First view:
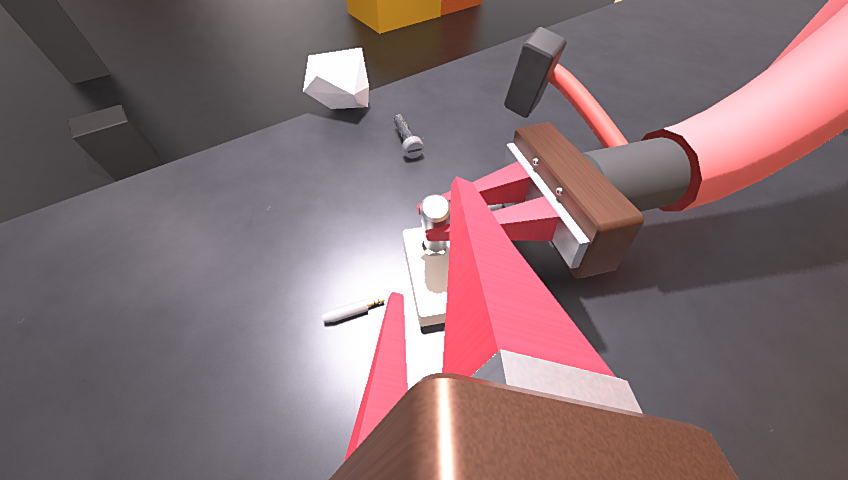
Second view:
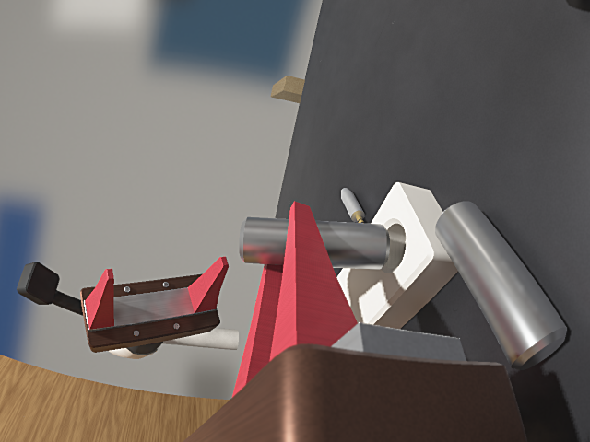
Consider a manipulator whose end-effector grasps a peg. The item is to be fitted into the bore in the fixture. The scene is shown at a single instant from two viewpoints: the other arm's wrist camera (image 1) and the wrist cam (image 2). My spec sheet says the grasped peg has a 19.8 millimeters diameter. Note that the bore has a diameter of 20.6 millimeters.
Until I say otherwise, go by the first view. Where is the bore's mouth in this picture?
[434, 244]
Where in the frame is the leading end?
[436, 241]
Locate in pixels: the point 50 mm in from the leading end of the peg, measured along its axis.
[435, 214]
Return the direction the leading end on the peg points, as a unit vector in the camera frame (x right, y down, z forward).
[0.04, 0.36, 0.93]
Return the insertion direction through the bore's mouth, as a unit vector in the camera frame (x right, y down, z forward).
[-0.03, 0.59, 0.81]
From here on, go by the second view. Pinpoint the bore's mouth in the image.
[390, 245]
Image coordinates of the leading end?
[384, 246]
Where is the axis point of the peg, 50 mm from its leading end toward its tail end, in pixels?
[269, 241]
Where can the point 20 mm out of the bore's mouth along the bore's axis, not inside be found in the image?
[350, 240]
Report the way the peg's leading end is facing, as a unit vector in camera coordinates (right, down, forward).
[1.00, 0.05, -0.01]
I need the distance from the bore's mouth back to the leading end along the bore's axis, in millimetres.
3.4 mm
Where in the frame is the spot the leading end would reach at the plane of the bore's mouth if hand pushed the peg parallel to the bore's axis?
[390, 247]
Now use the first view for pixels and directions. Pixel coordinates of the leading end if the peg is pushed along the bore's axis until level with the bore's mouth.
[436, 243]
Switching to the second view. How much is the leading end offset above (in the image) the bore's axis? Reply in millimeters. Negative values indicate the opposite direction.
-0.8
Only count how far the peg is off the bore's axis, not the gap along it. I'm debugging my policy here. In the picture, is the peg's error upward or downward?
Downward
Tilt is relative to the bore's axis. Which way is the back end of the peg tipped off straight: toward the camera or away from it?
The back end is tipped away from the camera.
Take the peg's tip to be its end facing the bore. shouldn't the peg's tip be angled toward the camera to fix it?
no
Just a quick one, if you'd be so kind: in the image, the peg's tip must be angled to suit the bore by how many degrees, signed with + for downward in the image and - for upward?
+4.9°
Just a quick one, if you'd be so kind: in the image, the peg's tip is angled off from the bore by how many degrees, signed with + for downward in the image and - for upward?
-4.9°
